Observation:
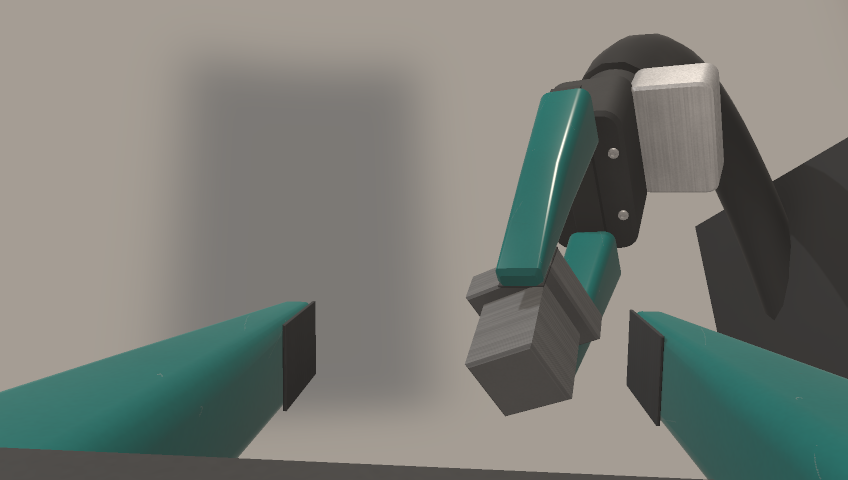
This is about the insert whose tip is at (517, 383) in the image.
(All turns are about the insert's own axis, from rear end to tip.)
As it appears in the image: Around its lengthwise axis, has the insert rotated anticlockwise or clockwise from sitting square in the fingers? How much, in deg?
19° anticlockwise

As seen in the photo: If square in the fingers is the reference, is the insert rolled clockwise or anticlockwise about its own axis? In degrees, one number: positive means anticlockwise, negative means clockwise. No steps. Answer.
19
